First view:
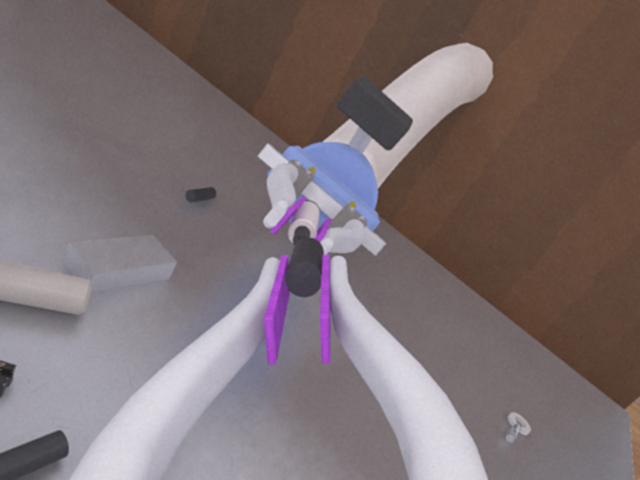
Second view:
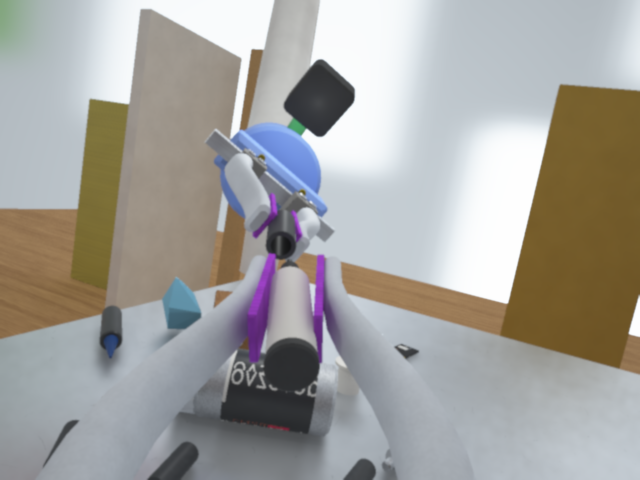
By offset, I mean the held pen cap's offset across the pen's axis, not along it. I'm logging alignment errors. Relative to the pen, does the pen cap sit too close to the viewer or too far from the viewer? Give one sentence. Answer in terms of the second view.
It sits too close to the viewer.

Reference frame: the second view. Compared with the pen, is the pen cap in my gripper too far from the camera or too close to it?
It's too close to the camera.

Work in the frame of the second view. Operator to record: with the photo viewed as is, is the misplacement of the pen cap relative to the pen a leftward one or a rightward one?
Leftward

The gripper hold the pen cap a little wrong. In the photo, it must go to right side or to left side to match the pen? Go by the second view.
Right side

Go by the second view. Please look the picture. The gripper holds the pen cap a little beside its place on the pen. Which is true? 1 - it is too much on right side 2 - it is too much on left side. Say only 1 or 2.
2
